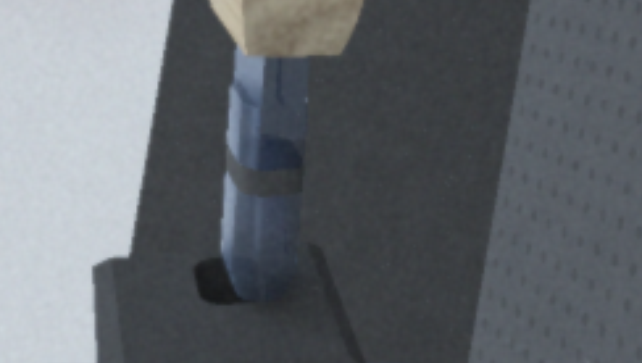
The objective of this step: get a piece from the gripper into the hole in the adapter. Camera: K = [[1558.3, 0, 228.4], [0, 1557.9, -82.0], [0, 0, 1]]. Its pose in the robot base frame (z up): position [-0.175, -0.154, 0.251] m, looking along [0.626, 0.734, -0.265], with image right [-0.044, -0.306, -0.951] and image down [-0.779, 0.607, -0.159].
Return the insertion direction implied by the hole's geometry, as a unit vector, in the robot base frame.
[-0.56, 0.79, -0.24]
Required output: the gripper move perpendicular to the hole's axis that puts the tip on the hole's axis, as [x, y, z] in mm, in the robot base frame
[2.0, 2.1, 2.4]
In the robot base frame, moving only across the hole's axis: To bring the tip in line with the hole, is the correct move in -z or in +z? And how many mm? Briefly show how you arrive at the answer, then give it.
Move right ≈ -3.0 mm, along [-0.04, -0.32, -0.95]
Move away from the camera ≈ 2.2 mm, along [0.83, 0.52, -0.21]
z: -3.0 × -0.95 + 2.2 × -0.21 = 2.4 mm
Answer: +z, 2.4 mm
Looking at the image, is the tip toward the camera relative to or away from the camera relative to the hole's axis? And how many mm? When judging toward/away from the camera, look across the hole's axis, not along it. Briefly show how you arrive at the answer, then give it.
Tip at (256, 286), hole at (229, 279)
Gap along the axis ≈ 0.5 mm
Pushed straight in, it lands at (256, 289)
Its miss has a component of 10.4 px toward the camera
Scale that way ≈ 4.64 px/mm
Offset = 10.4 / 4.64 = 2.2 mm
Answer: Toward, 2.2 mm
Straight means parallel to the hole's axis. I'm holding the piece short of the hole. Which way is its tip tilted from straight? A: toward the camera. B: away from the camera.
A
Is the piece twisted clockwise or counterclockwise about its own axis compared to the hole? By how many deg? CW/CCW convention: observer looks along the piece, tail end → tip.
Counterclockwise, 4 degrees
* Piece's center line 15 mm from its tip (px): (264, 160)
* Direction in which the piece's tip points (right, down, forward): [-0.06, 0.97, 0.23]
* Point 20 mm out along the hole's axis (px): (226, 117)
